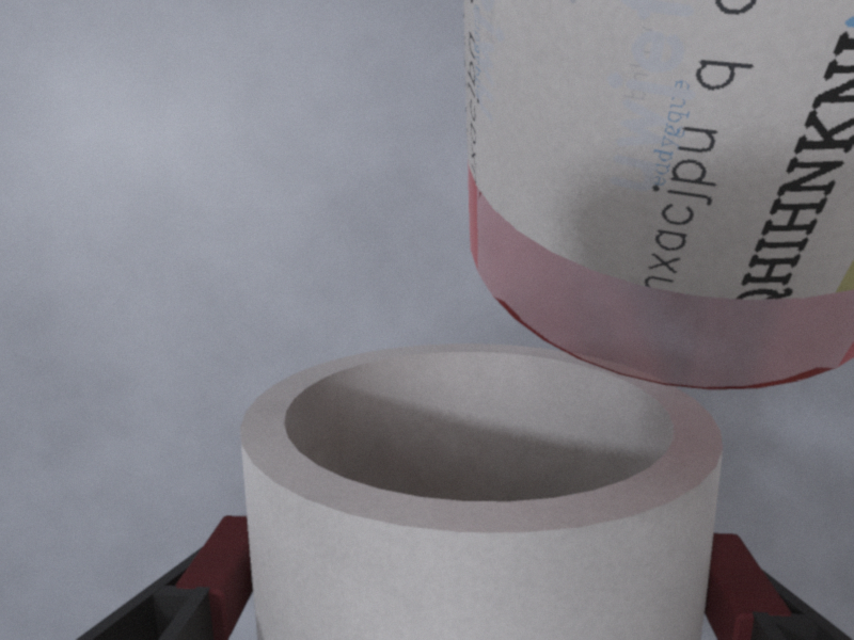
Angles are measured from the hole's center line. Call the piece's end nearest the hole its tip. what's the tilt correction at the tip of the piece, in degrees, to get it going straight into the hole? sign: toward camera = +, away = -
+32°
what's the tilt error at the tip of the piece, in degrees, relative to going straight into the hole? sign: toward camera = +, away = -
-32°
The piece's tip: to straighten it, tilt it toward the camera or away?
Toward, by 32°.
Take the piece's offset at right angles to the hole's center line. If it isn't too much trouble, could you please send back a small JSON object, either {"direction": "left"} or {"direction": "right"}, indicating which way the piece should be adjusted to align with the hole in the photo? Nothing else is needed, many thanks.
{"direction": "left"}
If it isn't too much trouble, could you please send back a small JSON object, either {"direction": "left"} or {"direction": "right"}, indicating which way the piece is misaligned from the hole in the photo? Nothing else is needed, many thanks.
{"direction": "right"}
